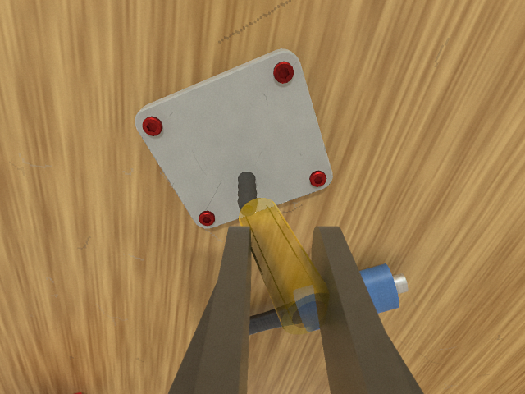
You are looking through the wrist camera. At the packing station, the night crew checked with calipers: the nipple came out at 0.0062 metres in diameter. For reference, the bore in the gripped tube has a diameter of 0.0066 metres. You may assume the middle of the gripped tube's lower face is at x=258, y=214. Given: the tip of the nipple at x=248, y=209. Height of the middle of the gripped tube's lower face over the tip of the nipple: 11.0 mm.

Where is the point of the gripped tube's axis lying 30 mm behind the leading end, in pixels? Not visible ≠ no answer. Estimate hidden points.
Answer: x=305, y=306
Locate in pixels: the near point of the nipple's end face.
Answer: x=247, y=202
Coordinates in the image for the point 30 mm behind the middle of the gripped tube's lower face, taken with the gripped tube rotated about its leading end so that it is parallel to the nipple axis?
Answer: x=266, y=312
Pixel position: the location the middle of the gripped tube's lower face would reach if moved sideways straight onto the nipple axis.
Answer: x=248, y=232
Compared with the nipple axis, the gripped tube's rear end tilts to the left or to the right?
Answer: Right
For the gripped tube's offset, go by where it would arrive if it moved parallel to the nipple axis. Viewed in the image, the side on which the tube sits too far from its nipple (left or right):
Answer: Right
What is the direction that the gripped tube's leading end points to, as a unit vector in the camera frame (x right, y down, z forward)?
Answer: [-0.29, -0.50, 0.81]
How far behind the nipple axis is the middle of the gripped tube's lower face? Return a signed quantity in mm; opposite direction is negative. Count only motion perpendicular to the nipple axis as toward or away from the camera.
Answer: -5.5
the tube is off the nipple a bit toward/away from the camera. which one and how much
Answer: toward, 5.5 mm
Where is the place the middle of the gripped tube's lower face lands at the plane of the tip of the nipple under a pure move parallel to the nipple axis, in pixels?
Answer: x=256, y=192
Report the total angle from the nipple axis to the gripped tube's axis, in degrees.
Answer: 14°
